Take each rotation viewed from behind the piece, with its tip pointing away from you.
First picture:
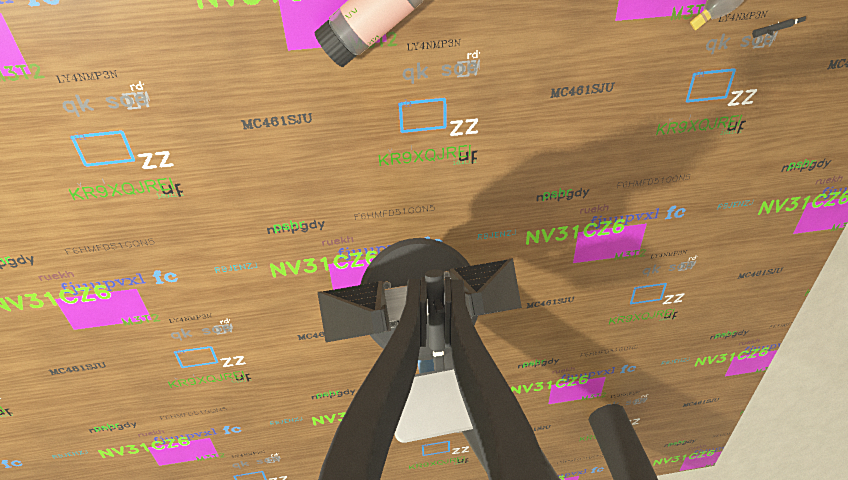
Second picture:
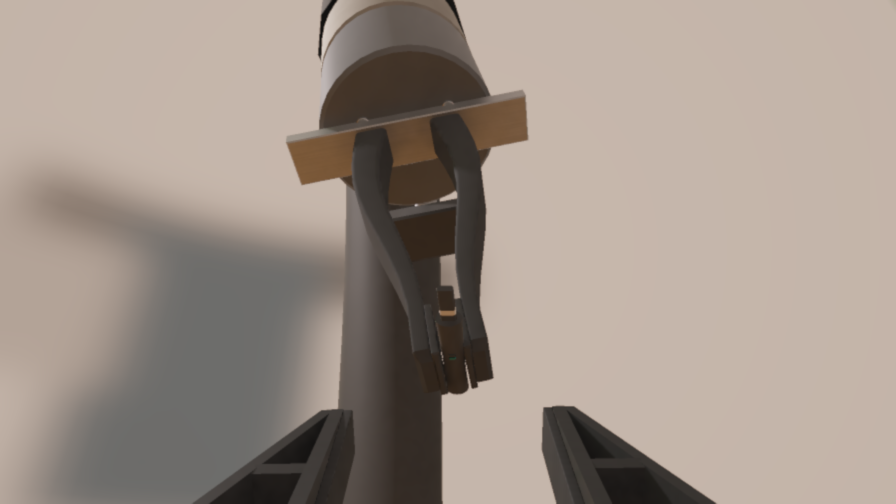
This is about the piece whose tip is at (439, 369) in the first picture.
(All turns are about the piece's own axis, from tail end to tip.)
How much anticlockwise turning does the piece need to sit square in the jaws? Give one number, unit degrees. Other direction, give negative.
-11
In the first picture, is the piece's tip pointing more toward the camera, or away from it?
Away
